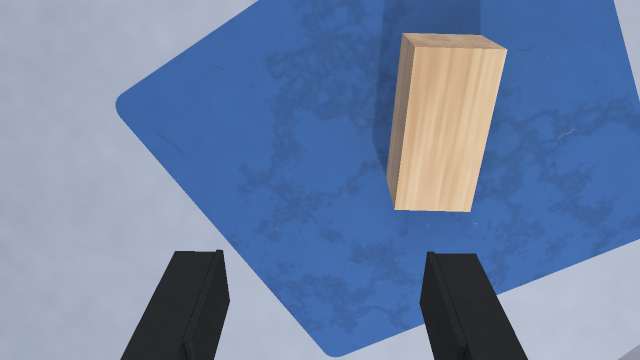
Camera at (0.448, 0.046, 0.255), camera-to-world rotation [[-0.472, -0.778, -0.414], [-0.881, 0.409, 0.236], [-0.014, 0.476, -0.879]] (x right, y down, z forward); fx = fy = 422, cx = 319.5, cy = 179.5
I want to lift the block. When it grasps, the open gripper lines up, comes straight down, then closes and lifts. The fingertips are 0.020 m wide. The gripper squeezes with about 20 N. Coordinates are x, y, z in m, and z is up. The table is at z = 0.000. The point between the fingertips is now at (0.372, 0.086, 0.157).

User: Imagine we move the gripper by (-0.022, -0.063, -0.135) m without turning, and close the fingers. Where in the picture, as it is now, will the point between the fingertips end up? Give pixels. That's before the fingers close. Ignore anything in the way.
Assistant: (441, 102)

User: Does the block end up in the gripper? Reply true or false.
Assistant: true

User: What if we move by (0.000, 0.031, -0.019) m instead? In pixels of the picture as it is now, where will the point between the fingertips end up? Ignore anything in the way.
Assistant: (248, 271)

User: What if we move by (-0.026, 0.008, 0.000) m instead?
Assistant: (339, 338)

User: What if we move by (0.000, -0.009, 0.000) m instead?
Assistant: (351, 265)

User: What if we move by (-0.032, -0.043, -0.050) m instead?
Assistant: (453, 210)

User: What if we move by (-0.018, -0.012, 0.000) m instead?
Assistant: (383, 301)

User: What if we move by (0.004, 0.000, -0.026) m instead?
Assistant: (320, 219)
